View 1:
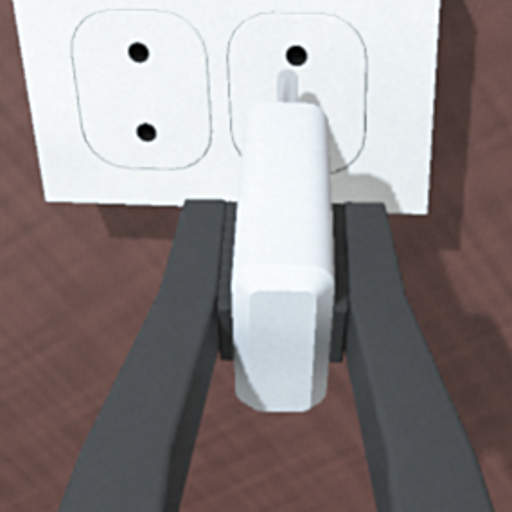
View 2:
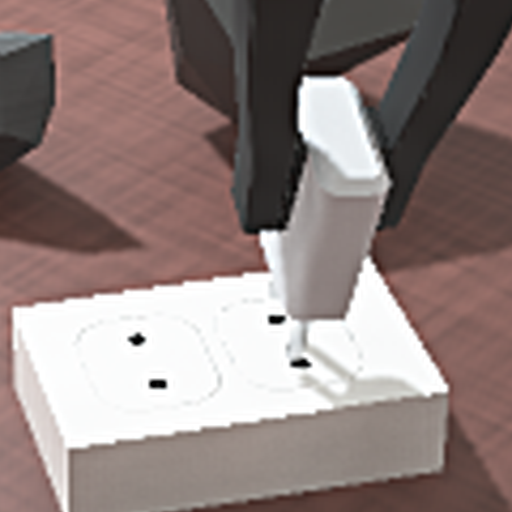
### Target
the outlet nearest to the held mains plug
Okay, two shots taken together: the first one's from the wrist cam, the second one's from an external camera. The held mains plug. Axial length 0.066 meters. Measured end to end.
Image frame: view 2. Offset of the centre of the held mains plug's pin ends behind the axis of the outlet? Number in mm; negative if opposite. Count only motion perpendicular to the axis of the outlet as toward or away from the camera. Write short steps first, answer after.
View 2: tip at (284, 325), outlet at (288, 341)
View 1: tip at (286, 112), outlet at (297, 97)
Let g be the gap along the axis, d the offset away from view 2's camera, and s the offset to the right in view 2
s ≈ -1.2 mm
In view 2 it looks 3.8 mm out along the axis: 0.82 g + 0.58 d = 3.8
In view 1 it looks 3.8 mm out along the axis: 0.38 g - 0.92 d + 0.07 s = 3.8
Solving: g = 5.9 mm, d = -1.8 mm
=> -1.8
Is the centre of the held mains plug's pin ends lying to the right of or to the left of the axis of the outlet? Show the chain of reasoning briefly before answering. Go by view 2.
Tip at (284, 325), outlet at (288, 341)
Gap along the axis ≈ 5.8 mm
Pushed straight in, it lands at (283, 345)
Its miss has a component of 4.9 px to the left
Scale that way ≈ 4.24 px/mm
Offset = 4.9 / 4.24 = 1.2 mm
=> Left
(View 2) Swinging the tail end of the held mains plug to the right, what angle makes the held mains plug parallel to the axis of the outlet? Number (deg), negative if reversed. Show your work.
Tip at (284, 325)
50 mm back along its center line: (326, 176)
If it were straight, that would be at (291, 145)
The difference has a component of 36.3 px to the right
At about 4.5 px/mm, that's 36.3 / 4.5 = 8.1 mm
Its tail end leans asin(8.1 / 50) = 9° that way, so its tip points to the left
=> -9
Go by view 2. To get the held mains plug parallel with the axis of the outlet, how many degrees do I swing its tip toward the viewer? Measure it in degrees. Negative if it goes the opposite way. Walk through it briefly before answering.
If it were straight, the held mains plug would be seen about 55° from end-on
It's seen about 44° from end-on
Its tail end leans 55 - 44 = 11° toward the viewer, so its tip points away from the viewer
=> 11
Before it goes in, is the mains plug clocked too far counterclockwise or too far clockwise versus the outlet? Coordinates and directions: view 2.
clockwise
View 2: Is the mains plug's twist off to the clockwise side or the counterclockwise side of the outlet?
clockwise
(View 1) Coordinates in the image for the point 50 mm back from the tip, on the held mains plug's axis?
(283, 284)
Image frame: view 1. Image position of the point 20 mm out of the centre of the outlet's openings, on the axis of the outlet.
(287, 134)
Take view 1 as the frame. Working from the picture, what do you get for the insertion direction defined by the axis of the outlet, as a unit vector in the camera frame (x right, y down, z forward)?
[0.09, -0.48, 0.87]
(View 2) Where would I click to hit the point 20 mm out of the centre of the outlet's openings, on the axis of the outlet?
(291, 271)
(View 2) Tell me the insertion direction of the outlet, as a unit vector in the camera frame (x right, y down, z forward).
[0.07, 0.83, 0.56]
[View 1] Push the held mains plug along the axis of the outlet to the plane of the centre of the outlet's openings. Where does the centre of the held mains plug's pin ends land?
(289, 102)
